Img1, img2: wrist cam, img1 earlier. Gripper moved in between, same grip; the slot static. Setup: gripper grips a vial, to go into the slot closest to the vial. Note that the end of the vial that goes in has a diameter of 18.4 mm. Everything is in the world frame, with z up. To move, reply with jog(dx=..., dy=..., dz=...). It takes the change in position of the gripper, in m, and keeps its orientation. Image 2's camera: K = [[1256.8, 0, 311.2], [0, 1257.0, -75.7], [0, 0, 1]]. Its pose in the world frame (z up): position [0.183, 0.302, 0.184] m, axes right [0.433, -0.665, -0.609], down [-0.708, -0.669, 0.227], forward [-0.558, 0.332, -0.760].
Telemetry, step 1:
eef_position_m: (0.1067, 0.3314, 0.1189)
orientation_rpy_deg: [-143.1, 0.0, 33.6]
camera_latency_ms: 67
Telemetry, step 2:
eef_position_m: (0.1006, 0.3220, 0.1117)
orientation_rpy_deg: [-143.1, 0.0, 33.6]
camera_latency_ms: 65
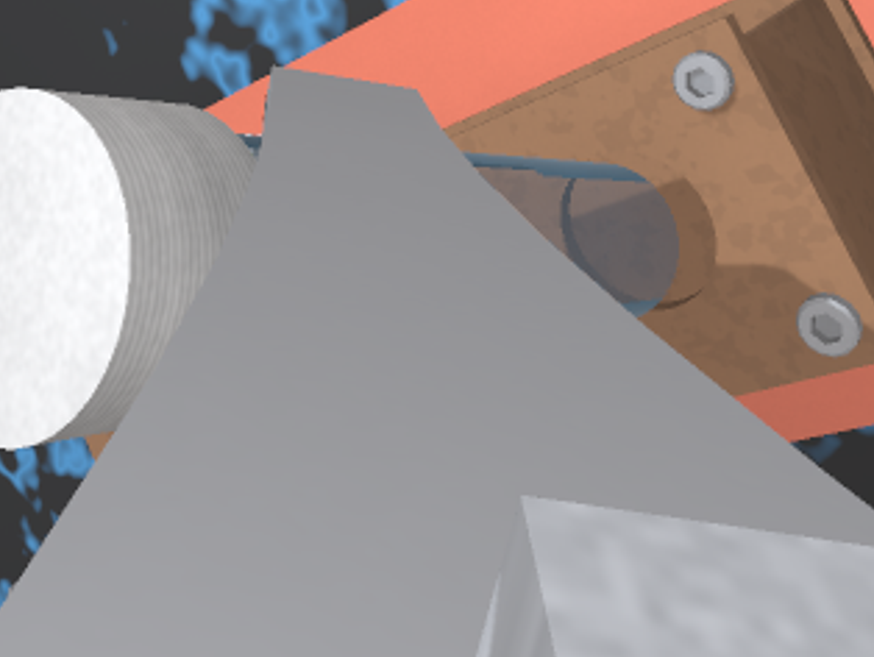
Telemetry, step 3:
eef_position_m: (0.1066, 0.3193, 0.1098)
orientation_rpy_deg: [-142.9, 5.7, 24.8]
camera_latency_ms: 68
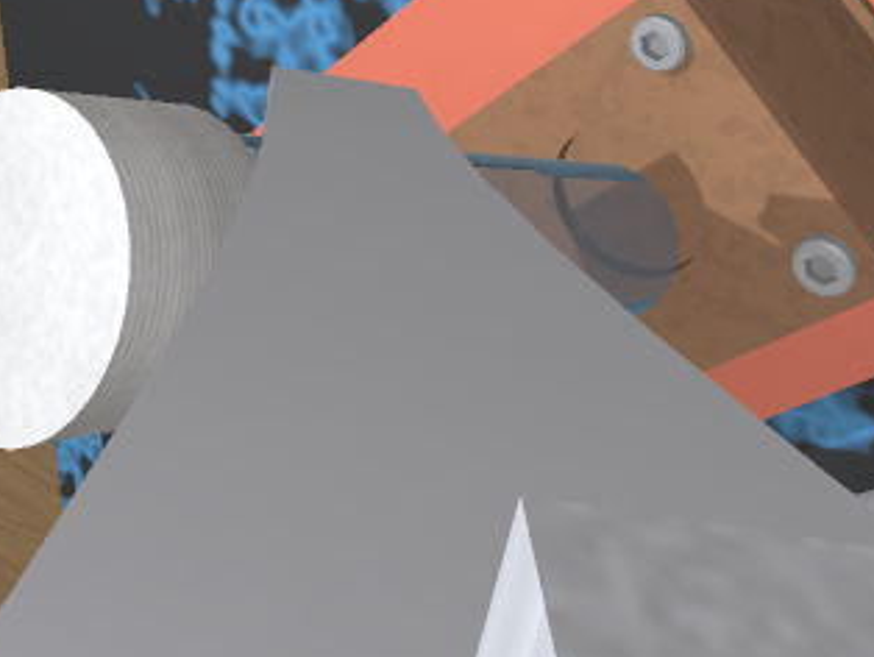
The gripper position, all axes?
(0.1066, 0.3193, 0.1098)

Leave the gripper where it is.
jog(dx=0.0000, dy=0.0000, dz=0.0000)
